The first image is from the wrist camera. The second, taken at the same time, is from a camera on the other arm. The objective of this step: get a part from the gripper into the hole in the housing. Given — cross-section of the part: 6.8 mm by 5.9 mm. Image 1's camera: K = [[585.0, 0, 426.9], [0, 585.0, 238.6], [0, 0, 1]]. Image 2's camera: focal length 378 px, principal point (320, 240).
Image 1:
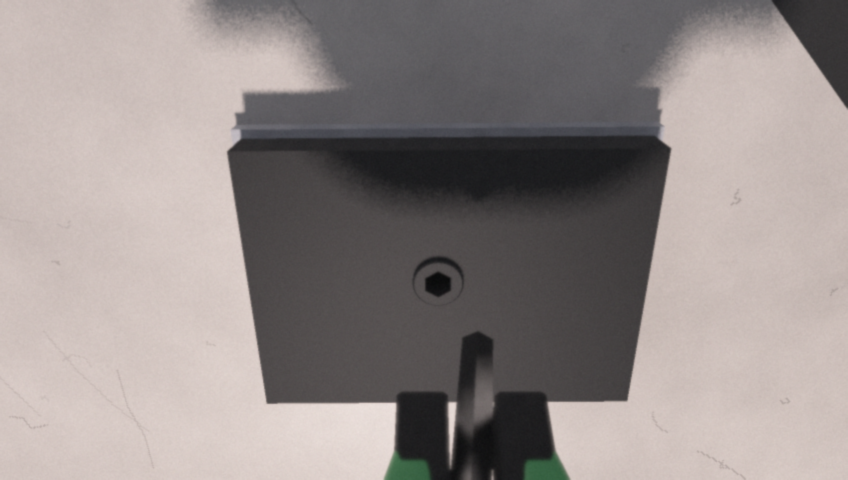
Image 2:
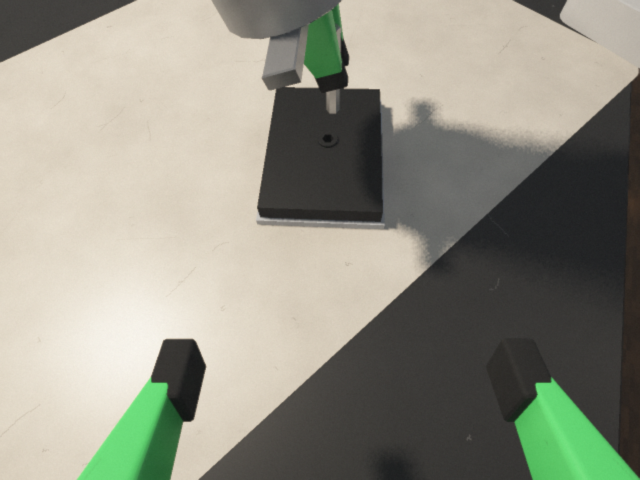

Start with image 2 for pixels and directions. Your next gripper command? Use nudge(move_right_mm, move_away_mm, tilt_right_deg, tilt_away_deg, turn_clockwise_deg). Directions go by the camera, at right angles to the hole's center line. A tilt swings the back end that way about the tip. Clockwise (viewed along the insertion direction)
nudge(-2.9, 7.2, 0, -6, 0)
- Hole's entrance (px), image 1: (438, 284)
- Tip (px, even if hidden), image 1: (477, 344)
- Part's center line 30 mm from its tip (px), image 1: (471, 464)
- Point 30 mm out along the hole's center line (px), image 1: (440, 360)
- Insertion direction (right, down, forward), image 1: [0.00, -0.42, 0.91]
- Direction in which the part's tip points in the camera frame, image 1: [0.11, -0.43, 0.90]
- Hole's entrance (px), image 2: (327, 138)
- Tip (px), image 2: (332, 110)
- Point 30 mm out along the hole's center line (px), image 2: (327, 99)
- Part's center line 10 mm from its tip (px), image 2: (332, 94)
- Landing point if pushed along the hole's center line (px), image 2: (332, 147)
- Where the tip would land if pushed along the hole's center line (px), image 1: (468, 272)
